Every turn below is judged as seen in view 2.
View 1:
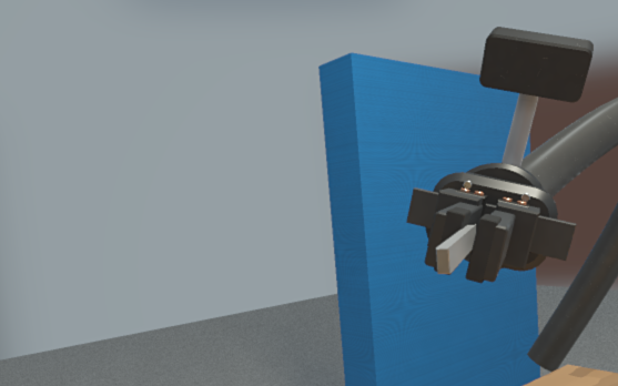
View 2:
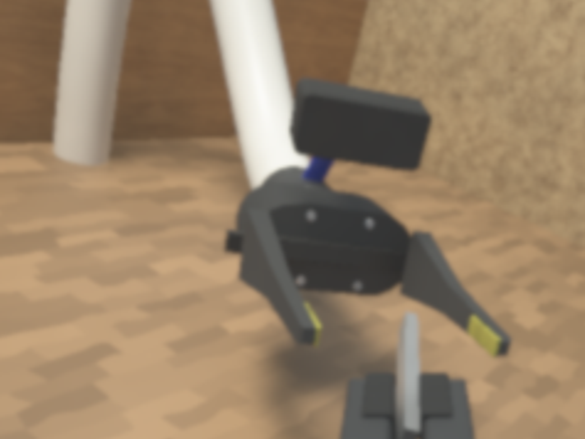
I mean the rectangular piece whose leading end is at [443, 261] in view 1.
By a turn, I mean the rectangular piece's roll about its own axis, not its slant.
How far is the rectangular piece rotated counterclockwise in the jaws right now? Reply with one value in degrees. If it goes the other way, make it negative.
-17

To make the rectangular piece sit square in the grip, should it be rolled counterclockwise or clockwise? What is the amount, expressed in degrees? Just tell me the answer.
counterclockwise, 17°
